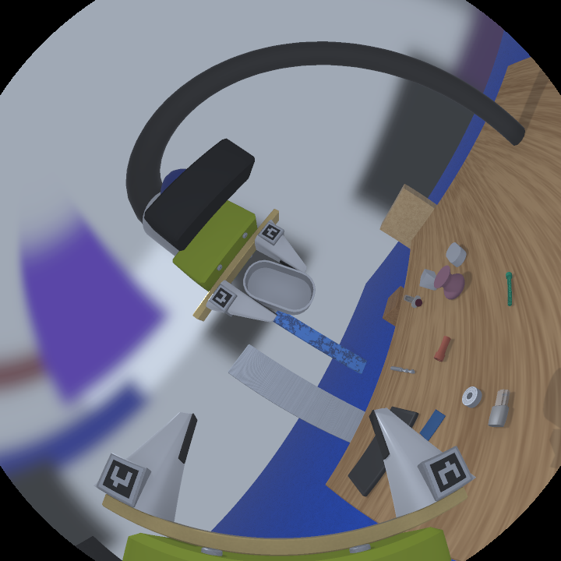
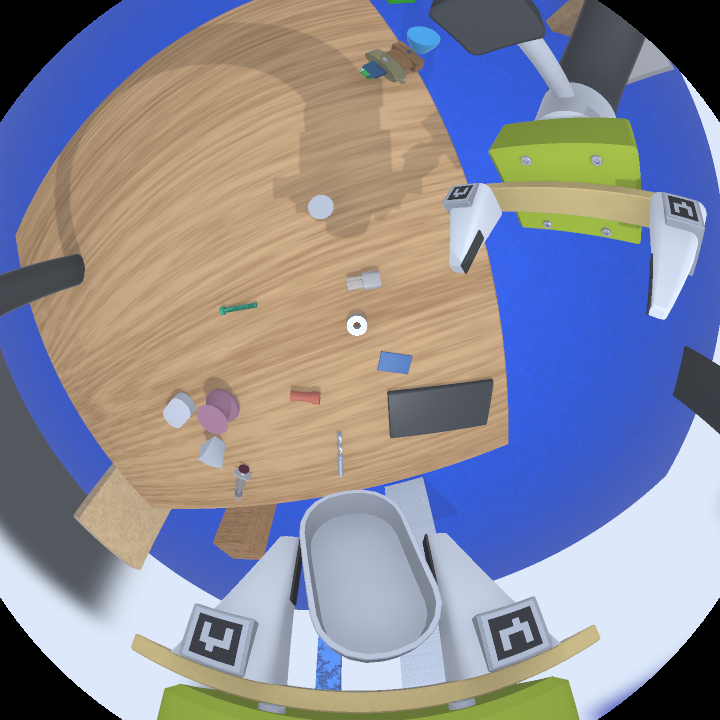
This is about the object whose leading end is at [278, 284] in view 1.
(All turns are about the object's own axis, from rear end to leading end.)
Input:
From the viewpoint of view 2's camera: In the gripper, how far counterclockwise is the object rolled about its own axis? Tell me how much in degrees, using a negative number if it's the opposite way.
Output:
13

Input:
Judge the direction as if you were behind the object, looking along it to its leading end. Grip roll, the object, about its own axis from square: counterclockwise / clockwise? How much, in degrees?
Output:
Clockwise, 13°

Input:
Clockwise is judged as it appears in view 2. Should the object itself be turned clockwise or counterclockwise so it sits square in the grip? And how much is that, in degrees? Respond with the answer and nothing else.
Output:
Clockwise, 13°

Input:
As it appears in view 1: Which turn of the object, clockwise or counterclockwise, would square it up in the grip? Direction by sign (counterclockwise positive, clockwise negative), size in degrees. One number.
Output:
-13
